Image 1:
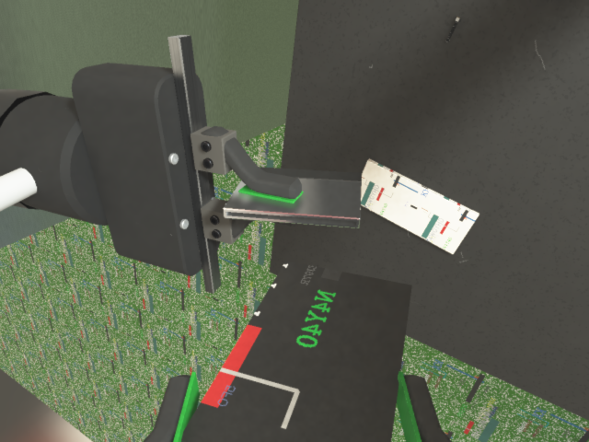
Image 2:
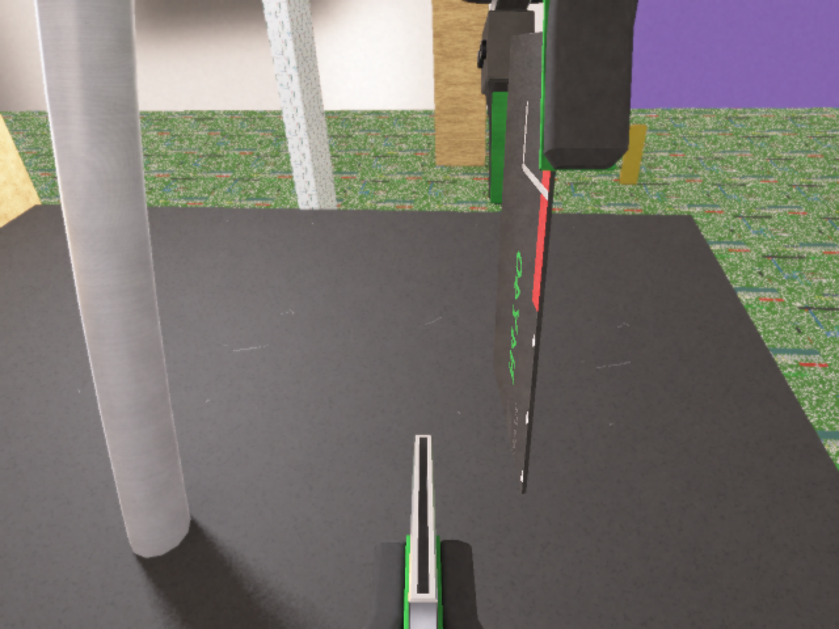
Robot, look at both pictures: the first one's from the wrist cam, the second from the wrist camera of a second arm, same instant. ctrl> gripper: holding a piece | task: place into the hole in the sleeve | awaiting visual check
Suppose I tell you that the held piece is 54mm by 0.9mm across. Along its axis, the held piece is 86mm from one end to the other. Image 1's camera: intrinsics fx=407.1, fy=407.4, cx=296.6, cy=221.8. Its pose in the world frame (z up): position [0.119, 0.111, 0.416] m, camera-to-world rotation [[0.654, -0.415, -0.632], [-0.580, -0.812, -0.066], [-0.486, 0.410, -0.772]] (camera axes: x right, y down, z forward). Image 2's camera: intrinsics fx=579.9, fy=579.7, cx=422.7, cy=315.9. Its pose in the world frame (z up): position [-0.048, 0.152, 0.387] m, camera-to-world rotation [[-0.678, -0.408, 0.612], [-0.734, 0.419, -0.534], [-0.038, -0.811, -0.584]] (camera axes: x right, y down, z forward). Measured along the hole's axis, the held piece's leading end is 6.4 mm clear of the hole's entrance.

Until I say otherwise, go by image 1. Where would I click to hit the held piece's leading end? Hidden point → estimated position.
(346, 273)
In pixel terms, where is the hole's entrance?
(289, 218)
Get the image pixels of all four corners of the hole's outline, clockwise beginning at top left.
(226, 211), (355, 221), (355, 225), (227, 215)
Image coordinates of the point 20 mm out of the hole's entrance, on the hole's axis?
(281, 244)
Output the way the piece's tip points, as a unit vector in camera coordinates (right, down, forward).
[0.31, -0.48, 0.82]
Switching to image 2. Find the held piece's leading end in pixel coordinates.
(506, 418)
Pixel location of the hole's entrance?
(423, 498)
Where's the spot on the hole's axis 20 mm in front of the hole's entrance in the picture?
(423, 410)
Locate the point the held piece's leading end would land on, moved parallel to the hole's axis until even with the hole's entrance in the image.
(505, 441)
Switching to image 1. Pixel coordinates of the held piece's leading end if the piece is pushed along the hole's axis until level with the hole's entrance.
(347, 264)
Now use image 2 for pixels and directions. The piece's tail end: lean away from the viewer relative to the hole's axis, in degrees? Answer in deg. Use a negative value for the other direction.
-9
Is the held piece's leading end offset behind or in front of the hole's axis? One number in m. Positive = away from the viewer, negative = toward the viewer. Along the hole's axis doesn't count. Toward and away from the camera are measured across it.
0.027
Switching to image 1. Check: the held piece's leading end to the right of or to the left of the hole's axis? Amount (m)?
0.028 m right
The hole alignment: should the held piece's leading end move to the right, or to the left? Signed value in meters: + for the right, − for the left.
-0.028
